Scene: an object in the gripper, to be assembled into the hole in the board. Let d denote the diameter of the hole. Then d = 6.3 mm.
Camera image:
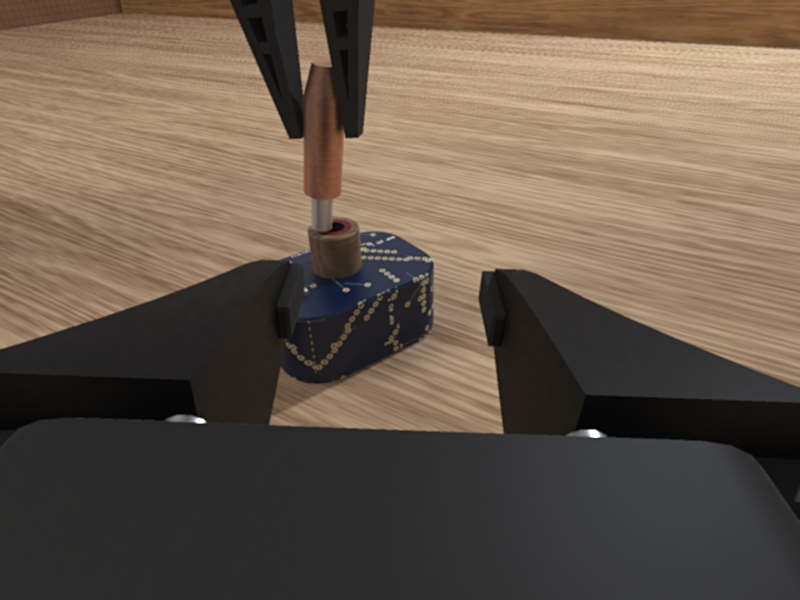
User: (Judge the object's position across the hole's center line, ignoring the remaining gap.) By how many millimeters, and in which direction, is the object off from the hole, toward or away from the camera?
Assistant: 1.4 mm toward the camera
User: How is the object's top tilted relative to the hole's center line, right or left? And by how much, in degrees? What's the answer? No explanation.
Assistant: 7 degrees right
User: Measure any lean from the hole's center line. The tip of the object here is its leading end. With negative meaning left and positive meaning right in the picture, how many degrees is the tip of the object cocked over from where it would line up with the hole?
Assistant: -7°
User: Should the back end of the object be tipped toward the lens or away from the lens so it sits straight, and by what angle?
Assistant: Away from the lens, 4°
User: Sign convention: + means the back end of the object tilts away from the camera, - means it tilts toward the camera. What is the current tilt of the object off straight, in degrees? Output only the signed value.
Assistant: -4
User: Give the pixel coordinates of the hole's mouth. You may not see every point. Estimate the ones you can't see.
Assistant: (333, 227)
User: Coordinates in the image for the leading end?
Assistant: (321, 229)
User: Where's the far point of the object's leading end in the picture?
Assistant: (321, 225)
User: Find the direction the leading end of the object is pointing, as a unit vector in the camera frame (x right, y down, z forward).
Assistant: [-0.10, 0.80, 0.59]
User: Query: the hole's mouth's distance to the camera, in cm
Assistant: 15.1 cm
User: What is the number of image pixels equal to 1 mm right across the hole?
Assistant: 3.7
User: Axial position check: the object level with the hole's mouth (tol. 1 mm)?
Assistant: Yes
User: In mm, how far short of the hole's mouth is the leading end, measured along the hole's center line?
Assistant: 0.4 mm
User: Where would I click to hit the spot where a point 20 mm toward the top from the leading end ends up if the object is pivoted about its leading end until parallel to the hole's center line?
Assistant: (312, 155)
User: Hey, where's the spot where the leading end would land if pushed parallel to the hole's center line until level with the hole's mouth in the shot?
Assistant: (321, 230)
